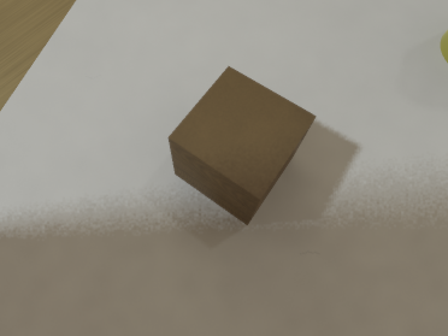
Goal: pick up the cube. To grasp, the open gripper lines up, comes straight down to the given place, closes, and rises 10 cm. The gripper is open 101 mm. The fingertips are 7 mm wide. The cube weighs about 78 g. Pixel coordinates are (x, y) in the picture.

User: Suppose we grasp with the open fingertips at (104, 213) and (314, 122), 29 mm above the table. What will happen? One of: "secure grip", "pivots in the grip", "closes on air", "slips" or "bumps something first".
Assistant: secure grip
